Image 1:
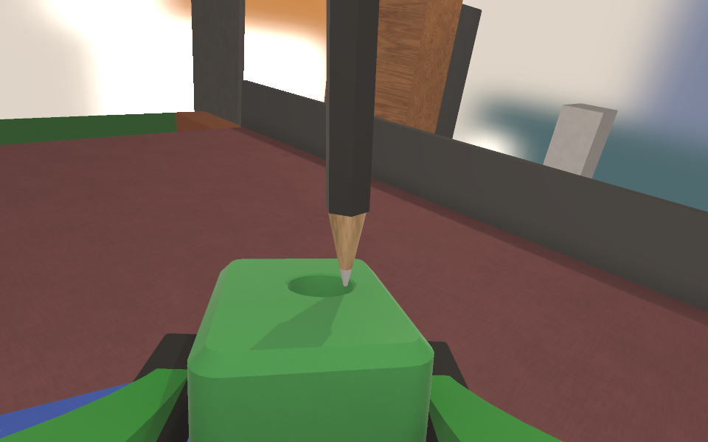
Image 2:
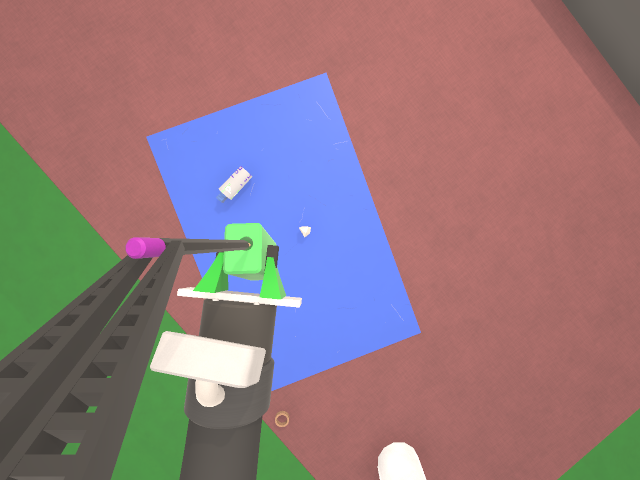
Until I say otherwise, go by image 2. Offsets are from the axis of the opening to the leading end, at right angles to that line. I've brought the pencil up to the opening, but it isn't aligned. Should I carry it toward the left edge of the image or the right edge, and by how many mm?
The left edge, 4.3 mm
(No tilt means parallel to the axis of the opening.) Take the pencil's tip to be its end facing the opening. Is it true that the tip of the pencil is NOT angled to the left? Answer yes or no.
yes
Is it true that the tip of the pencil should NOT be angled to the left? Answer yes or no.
no
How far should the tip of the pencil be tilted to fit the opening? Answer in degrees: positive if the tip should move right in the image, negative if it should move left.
-3°
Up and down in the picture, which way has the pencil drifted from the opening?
Down
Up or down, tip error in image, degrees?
Up 12°
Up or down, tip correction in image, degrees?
Down 12°
